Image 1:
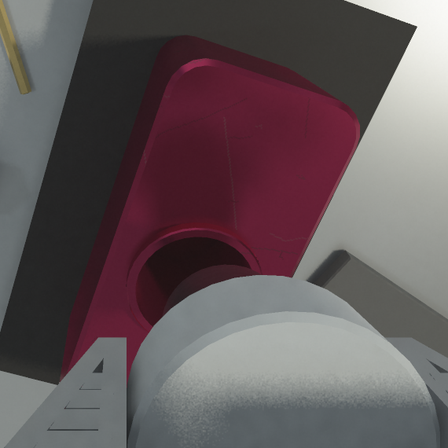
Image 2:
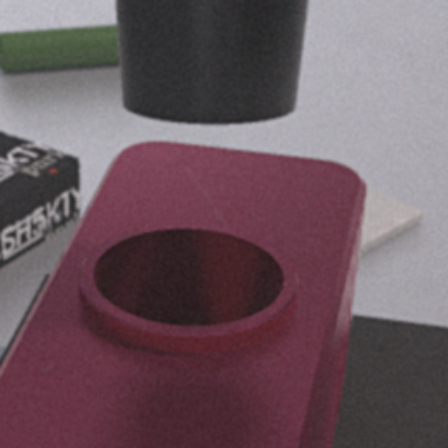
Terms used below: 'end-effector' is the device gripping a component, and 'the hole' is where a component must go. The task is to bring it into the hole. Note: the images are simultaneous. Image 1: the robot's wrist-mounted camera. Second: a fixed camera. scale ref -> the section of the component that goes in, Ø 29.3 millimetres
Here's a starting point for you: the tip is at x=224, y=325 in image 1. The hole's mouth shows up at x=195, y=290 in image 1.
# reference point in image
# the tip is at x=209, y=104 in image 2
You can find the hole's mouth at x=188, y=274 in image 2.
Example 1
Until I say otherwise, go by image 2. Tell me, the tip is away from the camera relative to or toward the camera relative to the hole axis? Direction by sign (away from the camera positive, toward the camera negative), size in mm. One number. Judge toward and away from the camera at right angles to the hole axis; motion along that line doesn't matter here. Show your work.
Image 2: tip at x=209, y=104, hole at x=188, y=274
Image 1: tip at x=224, y=325, hole at x=195, y=290
Let g be the gap along the axis, d the offset away from image 2's camera, and s the offset to the right in image 2
s ≈ 1.9 mm
In image 2 it looks 25.4 mm out along the axis: 0.86 g + 0.51 d = 25.4
In image 1 it looks 8.1 mm out along the axis: 0.53 g - 0.79 d + 0.31 s = 8.1
Solving: g = 25.2 mm, d = 7.4 mm
=> 7.4
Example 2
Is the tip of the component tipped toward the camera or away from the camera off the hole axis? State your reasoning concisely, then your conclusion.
Tip at x=209, y=104
10 mm back along its center line: x=210, y=36
If it were straight, that would be at x=212, y=40
The difference has a component of 5.2 px away from the camera
At about 2.63 px/mm, that's 5.2 / 2.63 = 2.0 mm
Its back end leans asin(2.0 / 10) = 12° that way, so its tip points toward the camera
=> toward
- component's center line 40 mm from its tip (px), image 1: x=274, y=440
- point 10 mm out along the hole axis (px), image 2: x=191, y=217
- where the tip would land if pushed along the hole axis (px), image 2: x=202, y=252
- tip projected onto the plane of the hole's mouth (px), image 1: x=208, y=266
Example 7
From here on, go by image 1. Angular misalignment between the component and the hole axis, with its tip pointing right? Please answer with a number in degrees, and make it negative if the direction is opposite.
-3
